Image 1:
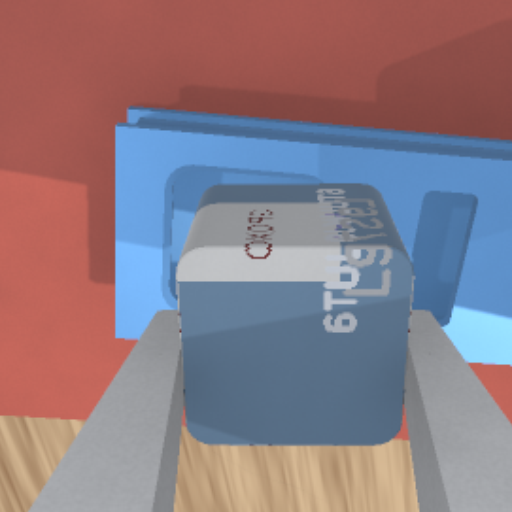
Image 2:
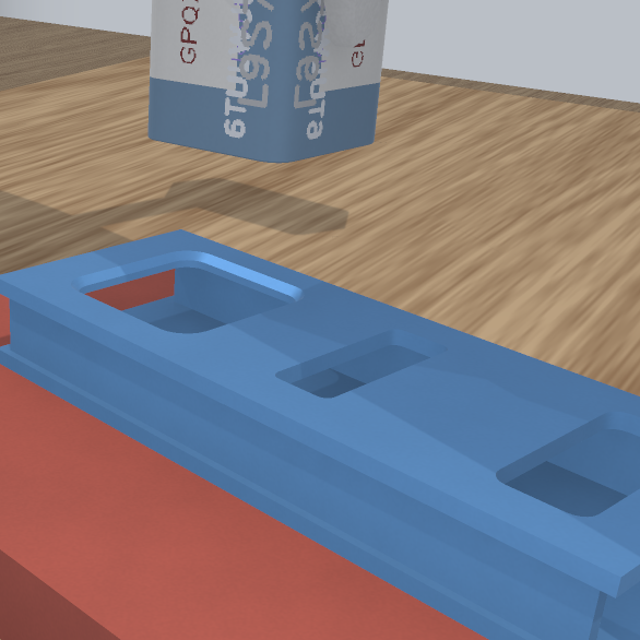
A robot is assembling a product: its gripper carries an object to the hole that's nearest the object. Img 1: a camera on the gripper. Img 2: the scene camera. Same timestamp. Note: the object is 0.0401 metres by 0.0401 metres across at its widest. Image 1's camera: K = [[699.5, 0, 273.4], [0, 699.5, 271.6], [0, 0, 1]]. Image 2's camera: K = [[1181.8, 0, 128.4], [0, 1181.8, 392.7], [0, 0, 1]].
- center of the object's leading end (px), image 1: (291, 269)
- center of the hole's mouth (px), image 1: (243, 246)
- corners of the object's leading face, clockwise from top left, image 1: (198, 183), (385, 183), (375, 347), (206, 347)
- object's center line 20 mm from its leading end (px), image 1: (292, 309)
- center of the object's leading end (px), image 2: (260, 139)
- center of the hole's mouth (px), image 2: (187, 288)
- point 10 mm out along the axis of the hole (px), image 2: (188, 249)
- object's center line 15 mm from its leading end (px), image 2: (265, 73)
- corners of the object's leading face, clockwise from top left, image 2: (138, 137), (246, 118), (382, 142), (278, 165)
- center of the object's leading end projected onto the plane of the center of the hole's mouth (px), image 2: (250, 290)
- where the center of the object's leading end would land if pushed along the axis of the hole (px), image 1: (284, 211)

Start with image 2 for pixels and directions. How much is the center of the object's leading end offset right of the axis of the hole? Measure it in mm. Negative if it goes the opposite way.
15.4

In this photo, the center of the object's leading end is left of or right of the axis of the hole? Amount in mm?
15.4 mm right

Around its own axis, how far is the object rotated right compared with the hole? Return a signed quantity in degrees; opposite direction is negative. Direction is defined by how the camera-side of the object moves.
6

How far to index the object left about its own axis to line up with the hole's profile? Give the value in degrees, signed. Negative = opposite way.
6

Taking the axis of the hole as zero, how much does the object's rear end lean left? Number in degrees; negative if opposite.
0

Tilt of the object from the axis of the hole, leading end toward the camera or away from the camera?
toward

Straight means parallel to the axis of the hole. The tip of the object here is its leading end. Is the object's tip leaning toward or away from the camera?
It's leaning toward the camera.

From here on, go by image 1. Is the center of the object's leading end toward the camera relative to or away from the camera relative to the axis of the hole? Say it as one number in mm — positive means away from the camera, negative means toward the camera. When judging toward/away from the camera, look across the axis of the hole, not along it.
-10.2

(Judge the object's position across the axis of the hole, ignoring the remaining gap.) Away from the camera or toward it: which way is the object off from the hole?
toward
